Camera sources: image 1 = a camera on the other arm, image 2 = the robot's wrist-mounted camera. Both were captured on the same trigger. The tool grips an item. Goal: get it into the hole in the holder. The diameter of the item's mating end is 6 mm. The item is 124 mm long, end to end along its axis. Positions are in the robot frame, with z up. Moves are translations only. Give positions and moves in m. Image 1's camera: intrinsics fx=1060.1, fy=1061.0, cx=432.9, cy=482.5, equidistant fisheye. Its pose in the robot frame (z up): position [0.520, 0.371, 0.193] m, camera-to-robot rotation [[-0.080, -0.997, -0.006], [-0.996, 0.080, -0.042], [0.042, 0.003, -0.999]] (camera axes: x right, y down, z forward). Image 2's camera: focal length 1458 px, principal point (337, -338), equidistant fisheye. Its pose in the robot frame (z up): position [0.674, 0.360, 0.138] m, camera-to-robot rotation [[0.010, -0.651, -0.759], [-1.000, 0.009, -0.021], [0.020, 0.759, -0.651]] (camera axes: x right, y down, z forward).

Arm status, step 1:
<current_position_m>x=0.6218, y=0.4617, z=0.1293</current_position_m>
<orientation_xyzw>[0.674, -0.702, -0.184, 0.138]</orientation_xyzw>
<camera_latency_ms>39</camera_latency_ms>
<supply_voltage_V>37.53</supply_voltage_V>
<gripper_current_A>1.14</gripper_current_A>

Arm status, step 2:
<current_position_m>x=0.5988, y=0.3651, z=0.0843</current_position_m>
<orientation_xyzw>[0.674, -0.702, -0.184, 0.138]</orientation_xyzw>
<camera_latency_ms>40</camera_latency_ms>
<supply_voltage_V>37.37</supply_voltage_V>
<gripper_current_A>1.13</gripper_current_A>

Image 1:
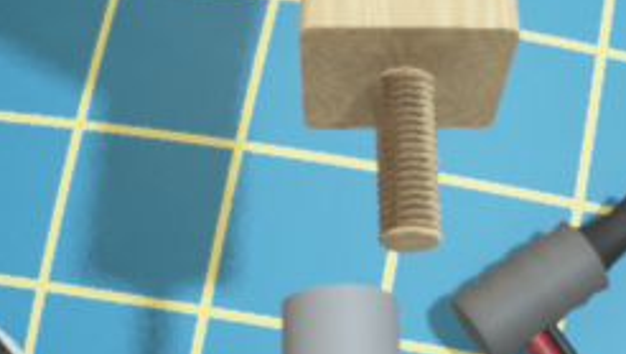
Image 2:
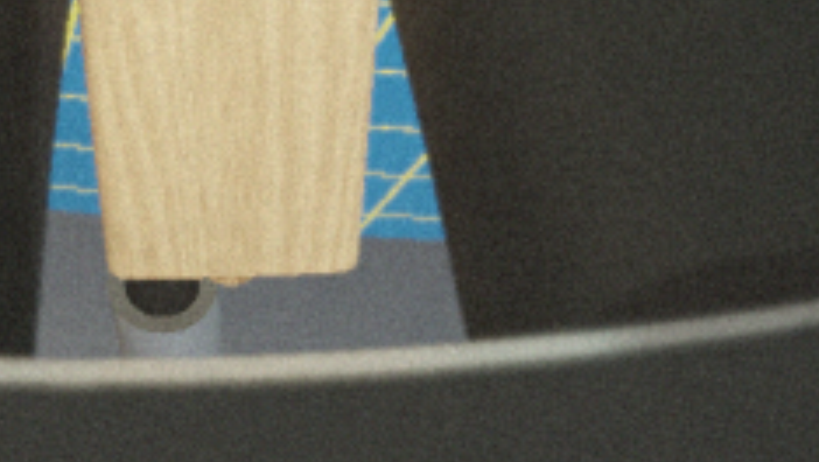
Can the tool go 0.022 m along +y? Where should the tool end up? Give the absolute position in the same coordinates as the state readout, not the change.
x=0.5988, y=0.3871, z=0.0843
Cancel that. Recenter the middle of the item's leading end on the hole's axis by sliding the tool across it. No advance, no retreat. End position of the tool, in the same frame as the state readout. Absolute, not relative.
x=0.5990, y=0.3717, z=0.0845
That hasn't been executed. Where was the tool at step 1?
x=0.6218, y=0.4617, z=0.1293
